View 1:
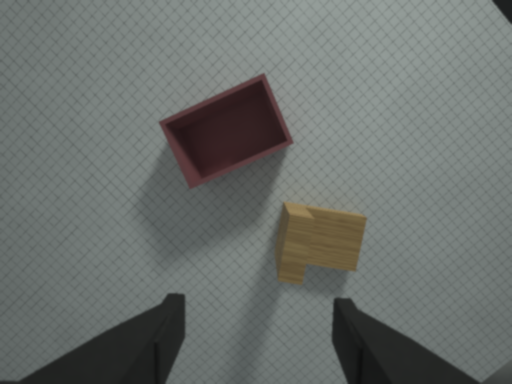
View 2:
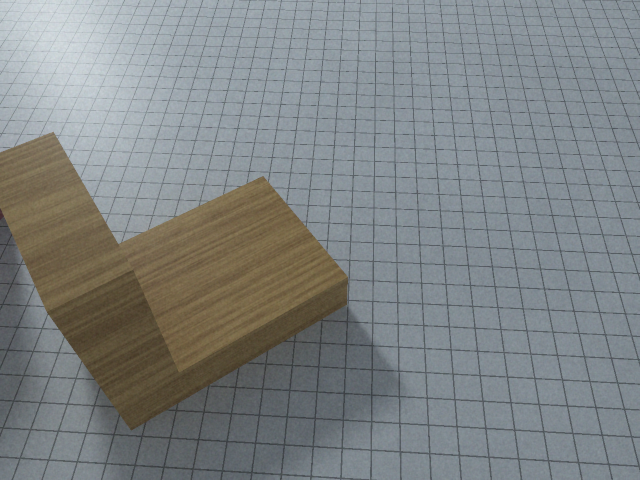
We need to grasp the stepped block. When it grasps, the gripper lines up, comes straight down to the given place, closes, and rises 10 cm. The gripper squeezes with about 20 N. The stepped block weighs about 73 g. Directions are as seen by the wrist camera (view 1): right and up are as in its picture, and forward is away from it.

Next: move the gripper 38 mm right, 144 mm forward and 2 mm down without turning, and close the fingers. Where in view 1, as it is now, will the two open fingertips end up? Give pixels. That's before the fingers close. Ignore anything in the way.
(272, 245) and (331, 246)

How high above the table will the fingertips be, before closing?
48 mm

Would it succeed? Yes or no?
Yes

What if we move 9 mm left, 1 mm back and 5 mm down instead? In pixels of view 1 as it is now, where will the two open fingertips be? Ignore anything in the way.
(159, 330) and (307, 334)

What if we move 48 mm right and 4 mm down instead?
(324, 327) and (471, 331)

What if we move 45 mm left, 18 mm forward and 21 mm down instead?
(85, 347) and (208, 351)

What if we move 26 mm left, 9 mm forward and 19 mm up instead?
(120, 253) and (254, 257)
